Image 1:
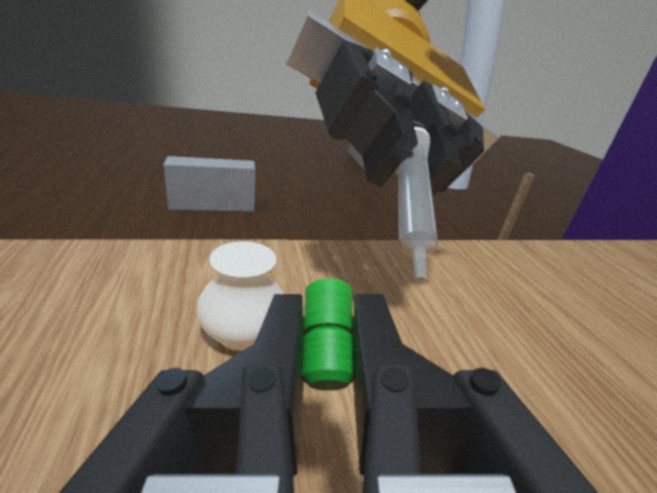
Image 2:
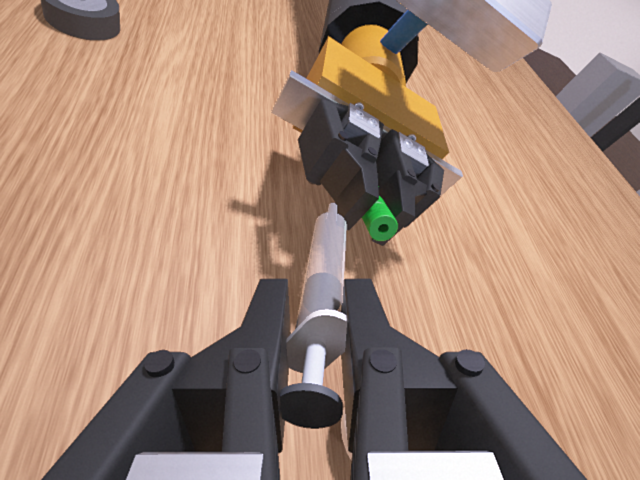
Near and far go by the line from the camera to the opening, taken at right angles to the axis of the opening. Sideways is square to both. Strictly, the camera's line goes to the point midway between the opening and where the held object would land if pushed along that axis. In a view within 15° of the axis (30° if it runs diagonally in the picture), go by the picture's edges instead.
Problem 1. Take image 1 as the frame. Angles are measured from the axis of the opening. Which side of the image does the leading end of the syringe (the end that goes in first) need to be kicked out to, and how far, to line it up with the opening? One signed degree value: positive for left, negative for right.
-6°
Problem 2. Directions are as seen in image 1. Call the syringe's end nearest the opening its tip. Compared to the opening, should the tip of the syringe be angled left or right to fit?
Right.
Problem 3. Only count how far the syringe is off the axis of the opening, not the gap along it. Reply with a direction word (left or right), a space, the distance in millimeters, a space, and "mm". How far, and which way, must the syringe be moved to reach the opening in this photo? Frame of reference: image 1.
left 24.0 mm
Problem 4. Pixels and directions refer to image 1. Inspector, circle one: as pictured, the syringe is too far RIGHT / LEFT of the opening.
Right
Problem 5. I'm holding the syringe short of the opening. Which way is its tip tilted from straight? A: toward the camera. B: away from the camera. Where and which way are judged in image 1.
A
